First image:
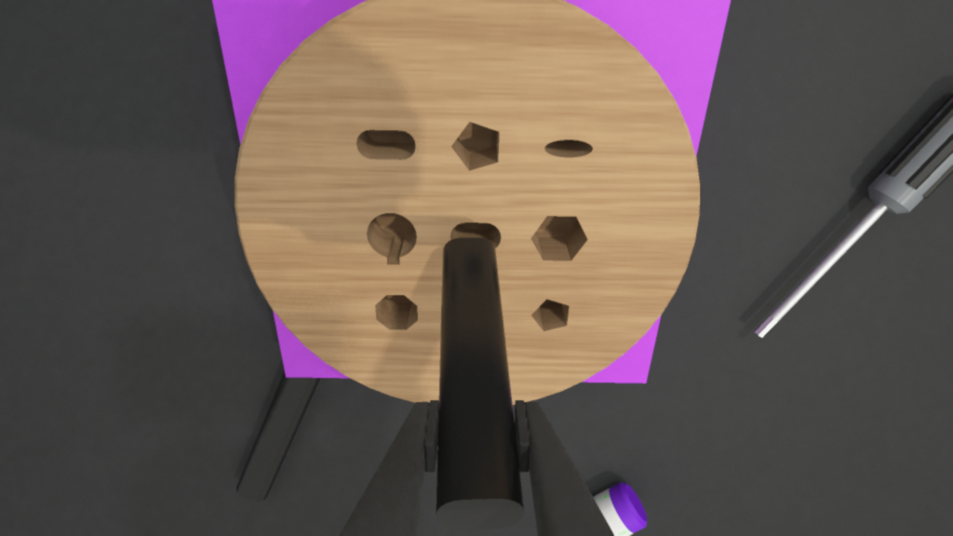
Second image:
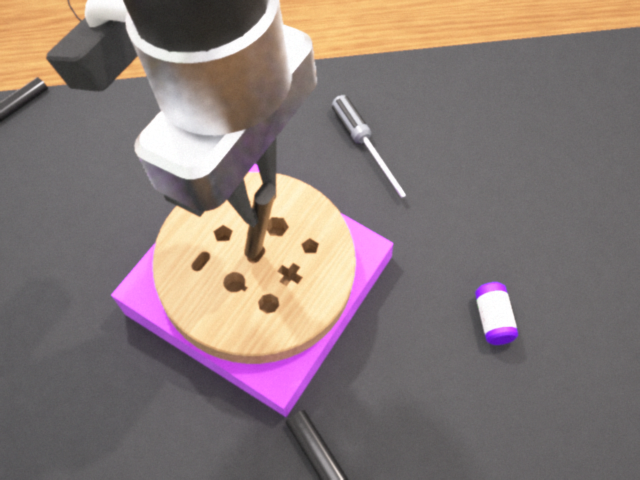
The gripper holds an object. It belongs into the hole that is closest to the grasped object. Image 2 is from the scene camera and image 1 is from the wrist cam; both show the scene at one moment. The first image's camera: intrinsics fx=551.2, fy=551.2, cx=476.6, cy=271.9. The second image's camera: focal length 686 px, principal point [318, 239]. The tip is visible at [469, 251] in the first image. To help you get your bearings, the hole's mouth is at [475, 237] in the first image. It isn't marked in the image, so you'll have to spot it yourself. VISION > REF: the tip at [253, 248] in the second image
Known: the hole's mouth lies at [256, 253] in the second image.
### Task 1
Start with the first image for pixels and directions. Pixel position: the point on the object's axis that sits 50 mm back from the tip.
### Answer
[474, 367]

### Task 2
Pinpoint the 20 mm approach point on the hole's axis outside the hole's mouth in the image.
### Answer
[475, 266]

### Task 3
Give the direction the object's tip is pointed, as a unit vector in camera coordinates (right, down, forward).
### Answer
[-0.04, -0.60, 0.80]

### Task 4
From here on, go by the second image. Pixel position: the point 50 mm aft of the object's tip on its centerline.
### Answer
[259, 219]

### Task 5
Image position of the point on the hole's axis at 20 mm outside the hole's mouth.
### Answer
[254, 242]

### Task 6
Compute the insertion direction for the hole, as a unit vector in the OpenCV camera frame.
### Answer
[-0.04, 0.45, 0.89]

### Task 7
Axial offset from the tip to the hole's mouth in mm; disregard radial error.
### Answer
12 mm

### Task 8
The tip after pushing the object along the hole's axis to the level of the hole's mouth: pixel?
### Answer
[254, 255]

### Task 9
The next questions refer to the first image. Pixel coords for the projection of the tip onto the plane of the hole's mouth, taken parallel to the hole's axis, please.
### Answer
[469, 236]

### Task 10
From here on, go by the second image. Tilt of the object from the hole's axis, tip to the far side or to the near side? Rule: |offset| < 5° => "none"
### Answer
none

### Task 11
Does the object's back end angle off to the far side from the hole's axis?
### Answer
No

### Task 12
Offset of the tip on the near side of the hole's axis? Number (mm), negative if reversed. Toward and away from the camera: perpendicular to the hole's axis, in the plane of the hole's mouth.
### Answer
+1

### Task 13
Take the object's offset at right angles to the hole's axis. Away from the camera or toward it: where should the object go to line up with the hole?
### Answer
Away from it

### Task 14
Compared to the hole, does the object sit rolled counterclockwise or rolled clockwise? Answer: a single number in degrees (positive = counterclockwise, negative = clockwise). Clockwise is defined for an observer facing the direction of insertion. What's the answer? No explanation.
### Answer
+1
